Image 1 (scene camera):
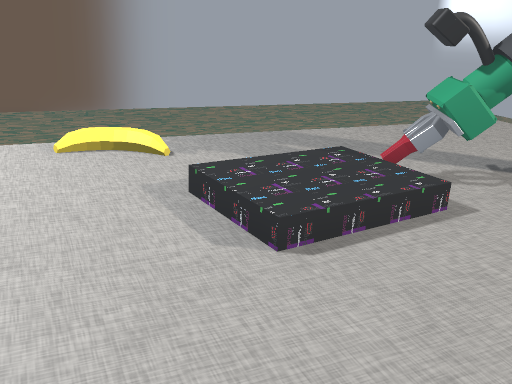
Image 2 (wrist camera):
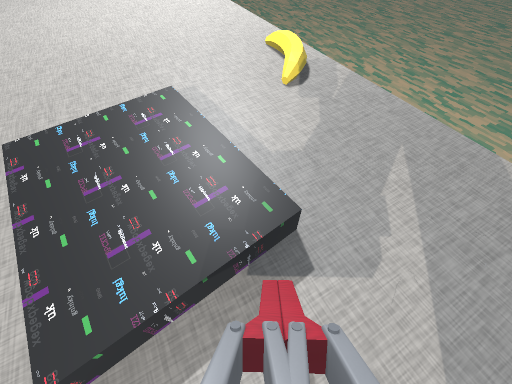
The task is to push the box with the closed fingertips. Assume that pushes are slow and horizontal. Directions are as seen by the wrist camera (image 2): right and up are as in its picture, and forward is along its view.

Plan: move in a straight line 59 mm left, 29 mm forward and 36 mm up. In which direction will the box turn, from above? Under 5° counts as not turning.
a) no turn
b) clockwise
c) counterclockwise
a

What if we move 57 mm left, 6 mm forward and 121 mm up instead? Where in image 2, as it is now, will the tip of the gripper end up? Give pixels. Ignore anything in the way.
(184, 91)

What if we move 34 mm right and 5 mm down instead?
(335, 301)
